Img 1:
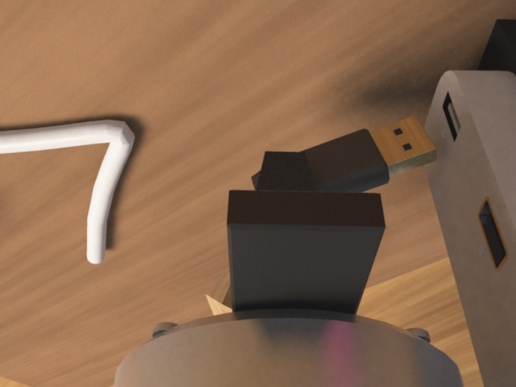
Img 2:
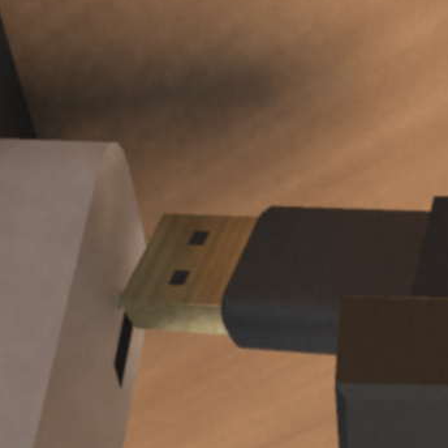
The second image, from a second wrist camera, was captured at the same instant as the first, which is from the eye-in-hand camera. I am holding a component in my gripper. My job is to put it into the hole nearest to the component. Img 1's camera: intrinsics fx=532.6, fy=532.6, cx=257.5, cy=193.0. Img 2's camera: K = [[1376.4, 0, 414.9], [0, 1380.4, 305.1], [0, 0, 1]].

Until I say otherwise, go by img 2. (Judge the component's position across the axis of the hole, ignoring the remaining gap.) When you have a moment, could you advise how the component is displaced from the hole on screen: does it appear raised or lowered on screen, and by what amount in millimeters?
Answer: Raised, 6.3 mm
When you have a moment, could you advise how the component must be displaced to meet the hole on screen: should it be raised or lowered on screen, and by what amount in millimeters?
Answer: Lowered, 6.3 mm
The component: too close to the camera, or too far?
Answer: Too close
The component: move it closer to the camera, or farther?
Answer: Farther
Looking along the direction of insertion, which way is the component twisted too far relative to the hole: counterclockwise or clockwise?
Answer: clockwise
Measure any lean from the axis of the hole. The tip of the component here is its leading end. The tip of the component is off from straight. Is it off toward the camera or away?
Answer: away
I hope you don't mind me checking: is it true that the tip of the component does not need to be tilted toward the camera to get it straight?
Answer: No
